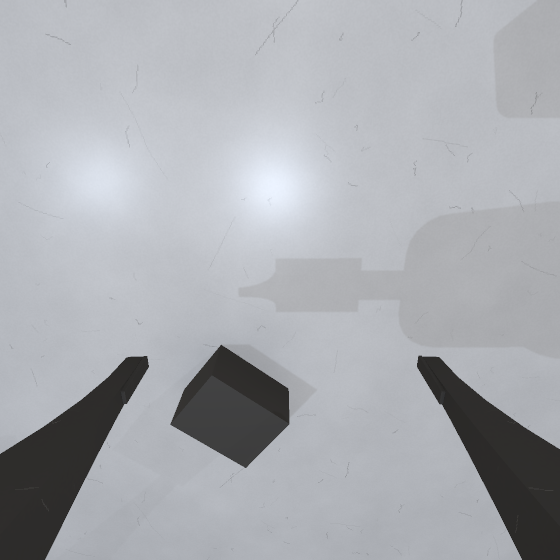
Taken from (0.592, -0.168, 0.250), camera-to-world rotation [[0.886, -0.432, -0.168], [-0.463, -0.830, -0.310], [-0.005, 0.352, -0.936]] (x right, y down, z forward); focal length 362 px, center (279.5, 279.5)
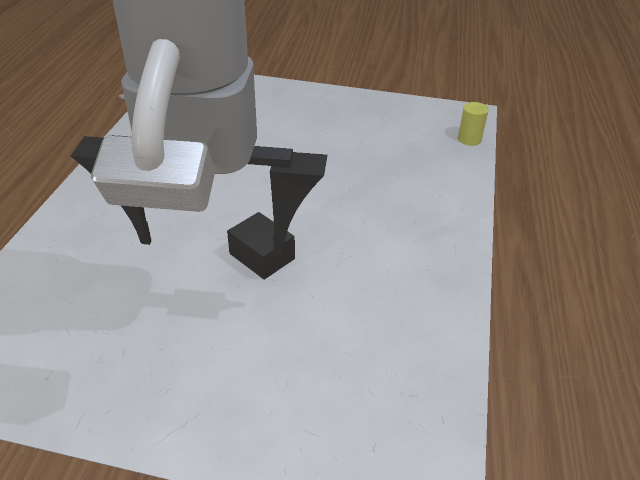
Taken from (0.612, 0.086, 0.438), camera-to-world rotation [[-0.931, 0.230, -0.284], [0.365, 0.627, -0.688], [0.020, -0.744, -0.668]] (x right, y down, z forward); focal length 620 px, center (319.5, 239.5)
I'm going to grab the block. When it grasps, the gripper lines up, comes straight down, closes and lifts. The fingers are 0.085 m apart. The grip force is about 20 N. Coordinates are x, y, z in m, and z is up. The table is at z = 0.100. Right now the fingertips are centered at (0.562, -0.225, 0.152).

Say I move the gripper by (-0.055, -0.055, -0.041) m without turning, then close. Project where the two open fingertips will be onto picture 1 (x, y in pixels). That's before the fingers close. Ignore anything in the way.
(149, 443) and (321, 443)

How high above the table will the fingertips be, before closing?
0.011 m

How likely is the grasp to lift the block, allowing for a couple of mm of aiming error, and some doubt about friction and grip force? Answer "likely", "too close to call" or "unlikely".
unlikely

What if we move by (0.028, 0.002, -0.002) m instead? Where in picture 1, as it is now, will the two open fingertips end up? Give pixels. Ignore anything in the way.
(220, 318) and (498, 317)

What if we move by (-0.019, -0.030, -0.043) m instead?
(183, 374) and (366, 374)
